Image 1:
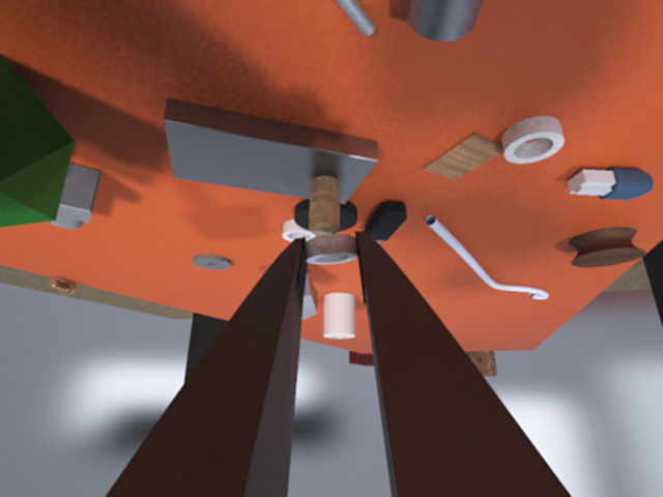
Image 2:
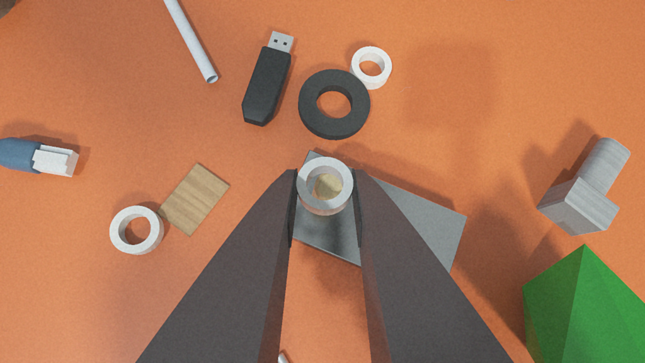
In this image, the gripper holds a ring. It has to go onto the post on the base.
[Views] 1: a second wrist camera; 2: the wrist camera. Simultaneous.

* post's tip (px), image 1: (324, 231)
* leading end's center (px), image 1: (330, 241)
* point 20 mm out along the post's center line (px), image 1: (323, 274)
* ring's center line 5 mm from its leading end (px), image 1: (331, 252)
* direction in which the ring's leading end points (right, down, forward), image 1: [-0.09, -0.97, 0.24]
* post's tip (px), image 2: (330, 186)
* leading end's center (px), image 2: (324, 189)
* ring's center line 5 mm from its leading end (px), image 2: (324, 185)
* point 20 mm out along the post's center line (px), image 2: (336, 173)
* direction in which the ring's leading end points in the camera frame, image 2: [0.00, 0.36, 0.93]
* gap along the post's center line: 5.7 mm
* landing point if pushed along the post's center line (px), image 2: (323, 192)
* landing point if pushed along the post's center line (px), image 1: (330, 229)
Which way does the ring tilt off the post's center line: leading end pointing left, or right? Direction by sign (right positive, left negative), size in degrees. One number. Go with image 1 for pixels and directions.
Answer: -5.9
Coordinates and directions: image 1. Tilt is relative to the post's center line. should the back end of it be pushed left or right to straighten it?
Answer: left
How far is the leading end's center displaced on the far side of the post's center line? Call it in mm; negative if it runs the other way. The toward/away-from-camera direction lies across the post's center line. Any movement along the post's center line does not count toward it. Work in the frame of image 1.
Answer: -3.4
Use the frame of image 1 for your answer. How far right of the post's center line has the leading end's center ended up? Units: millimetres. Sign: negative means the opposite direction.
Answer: 2.8
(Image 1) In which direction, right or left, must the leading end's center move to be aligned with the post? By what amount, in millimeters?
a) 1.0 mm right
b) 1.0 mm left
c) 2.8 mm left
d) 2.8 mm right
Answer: c
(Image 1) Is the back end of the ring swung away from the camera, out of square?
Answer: Yes
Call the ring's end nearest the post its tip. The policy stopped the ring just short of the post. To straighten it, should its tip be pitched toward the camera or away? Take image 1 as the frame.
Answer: Its tip should be pitched away from the camera.
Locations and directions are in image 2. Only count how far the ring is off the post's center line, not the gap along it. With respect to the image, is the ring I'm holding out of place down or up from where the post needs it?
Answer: down
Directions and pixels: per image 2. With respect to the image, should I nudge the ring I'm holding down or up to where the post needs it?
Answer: up
